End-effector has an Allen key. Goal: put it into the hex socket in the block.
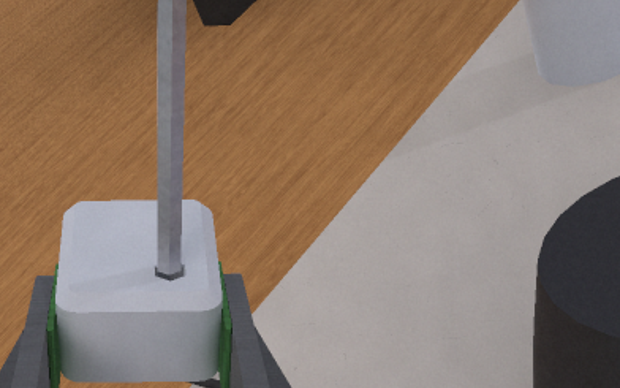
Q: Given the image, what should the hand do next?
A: It's lined up and straight, so guide it straight in.
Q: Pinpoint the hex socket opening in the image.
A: [170, 270]
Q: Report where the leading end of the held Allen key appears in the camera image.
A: [168, 268]
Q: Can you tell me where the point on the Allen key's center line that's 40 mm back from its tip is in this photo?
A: [171, 9]
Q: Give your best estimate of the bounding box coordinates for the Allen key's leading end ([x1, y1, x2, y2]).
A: [157, 261, 180, 275]
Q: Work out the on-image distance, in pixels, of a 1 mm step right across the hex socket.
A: 6.6
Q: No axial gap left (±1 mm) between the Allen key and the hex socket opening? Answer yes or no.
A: yes
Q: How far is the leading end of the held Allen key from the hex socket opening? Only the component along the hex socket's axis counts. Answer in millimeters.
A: 0.4 mm
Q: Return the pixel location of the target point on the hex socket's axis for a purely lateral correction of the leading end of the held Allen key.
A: [170, 268]
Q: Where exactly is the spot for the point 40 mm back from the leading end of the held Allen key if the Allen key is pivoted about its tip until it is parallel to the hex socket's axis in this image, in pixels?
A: [171, 9]
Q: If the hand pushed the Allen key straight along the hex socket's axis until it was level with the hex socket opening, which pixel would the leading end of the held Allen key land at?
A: [168, 270]
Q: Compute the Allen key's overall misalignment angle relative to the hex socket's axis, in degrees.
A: 0 deg
